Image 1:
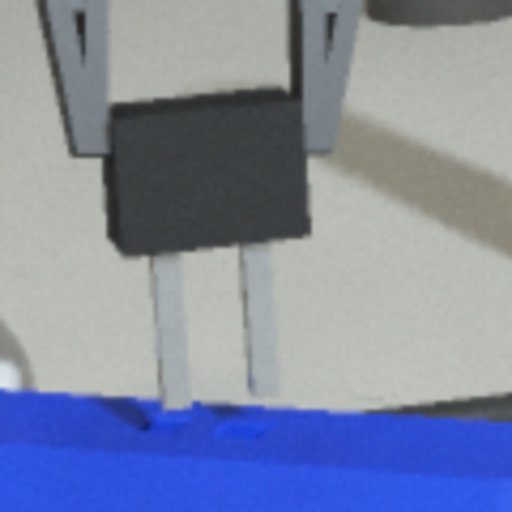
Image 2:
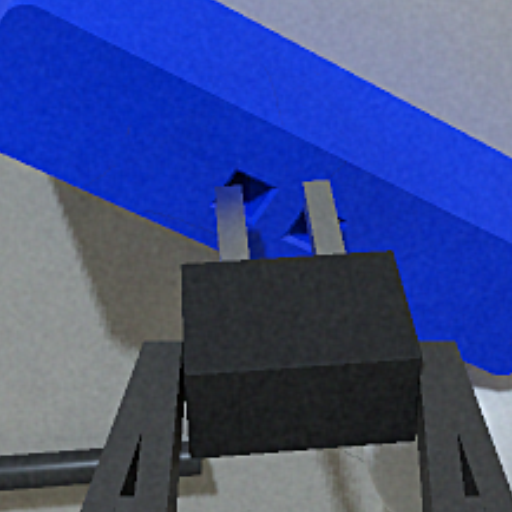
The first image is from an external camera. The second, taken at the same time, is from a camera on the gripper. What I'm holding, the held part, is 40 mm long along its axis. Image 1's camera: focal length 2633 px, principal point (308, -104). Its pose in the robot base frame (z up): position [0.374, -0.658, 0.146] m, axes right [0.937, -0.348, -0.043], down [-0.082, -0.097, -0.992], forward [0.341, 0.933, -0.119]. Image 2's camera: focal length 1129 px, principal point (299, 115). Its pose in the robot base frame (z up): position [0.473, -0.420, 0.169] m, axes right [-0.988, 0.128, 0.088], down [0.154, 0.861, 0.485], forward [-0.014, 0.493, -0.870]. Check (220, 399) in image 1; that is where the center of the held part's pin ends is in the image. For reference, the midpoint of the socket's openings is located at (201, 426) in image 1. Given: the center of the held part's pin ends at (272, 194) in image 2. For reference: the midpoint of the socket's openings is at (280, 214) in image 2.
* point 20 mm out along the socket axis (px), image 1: (194, 282)
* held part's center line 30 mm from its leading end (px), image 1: (204, 176)
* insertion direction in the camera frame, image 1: [0.04, 0.99, 0.12]
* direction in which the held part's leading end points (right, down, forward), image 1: [0.07, 0.99, 0.09]
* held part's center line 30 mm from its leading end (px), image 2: (294, 345)
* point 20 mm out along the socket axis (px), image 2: (291, 301)
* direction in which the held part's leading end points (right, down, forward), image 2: [-0.11, -0.52, 0.85]
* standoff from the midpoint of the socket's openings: 5.7 mm
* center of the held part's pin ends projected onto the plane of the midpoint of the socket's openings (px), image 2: (269, 172)
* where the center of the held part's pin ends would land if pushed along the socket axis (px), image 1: (222, 441)
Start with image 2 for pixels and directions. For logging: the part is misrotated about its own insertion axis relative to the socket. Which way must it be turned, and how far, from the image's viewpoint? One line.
clockwise 32 degrees
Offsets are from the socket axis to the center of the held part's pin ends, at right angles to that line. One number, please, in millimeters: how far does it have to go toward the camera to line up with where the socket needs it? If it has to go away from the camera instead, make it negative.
-7.3 mm
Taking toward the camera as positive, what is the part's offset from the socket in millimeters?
7.3 mm
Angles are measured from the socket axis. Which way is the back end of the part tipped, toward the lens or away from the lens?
Away from the lens
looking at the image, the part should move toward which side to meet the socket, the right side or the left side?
the right side
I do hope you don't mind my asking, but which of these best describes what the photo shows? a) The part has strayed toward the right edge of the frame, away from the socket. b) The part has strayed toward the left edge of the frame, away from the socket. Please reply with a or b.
b
